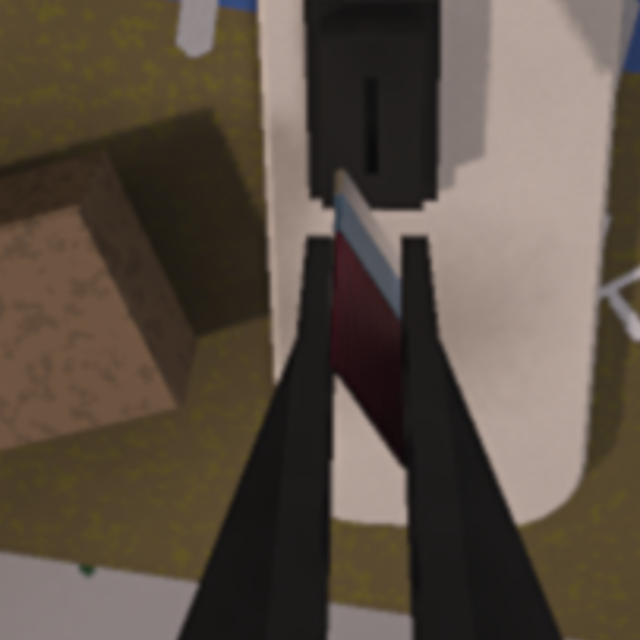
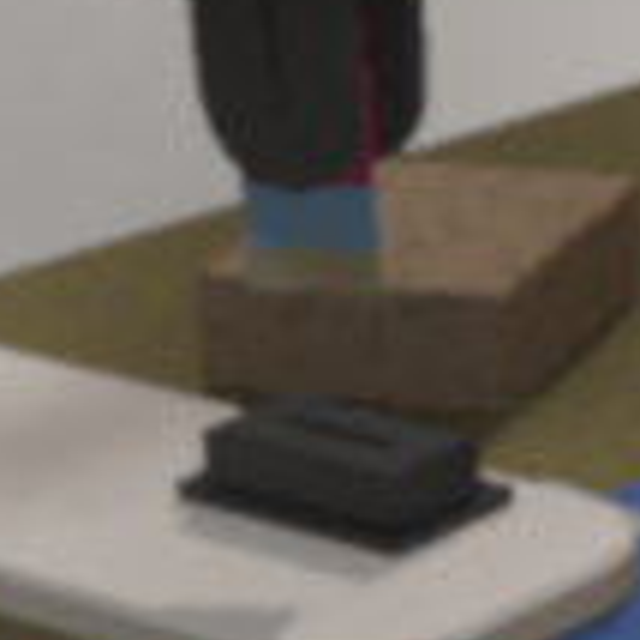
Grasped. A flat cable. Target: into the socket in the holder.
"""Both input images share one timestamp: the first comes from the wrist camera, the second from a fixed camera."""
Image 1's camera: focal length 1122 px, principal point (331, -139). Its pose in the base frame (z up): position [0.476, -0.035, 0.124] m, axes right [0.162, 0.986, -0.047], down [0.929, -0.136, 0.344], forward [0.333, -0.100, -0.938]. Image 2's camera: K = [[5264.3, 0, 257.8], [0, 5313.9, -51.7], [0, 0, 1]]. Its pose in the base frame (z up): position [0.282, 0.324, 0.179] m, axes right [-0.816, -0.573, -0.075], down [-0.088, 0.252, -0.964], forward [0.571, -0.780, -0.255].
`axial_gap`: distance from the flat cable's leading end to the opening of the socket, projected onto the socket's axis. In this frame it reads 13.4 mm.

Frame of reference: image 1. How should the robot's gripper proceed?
Roll the flat cable 29° clockwise, as seen from its rear end. Shift the flat cable 1.9 mm toward the camera. Then guide it straight in.
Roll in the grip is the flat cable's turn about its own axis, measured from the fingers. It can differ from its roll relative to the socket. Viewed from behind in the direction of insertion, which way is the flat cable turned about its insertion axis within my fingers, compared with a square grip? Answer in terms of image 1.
Anticlockwise
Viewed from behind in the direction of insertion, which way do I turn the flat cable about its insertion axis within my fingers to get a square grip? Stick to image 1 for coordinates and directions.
Clockwise
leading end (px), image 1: (368, 215)
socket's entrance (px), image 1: (372, 127)
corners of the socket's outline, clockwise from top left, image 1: (366, 79), (377, 79), (378, 174), (366, 174)
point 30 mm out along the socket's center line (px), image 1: (368, 314)
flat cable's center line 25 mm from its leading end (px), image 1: (367, 398)
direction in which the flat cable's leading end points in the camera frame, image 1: [0.04, -0.32, 0.95]
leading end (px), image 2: (314, 288)
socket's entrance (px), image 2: (339, 432)
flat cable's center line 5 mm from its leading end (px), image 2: (311, 237)
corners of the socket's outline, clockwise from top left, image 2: (283, 421), (292, 416), (396, 443), (386, 447)
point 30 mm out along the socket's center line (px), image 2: (315, 117)
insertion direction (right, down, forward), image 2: [0.08, 0.96, 0.26]
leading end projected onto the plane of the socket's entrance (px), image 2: (325, 427)
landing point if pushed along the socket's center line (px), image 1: (370, 142)
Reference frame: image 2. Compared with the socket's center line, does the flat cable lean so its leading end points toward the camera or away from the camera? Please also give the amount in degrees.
away, 2°
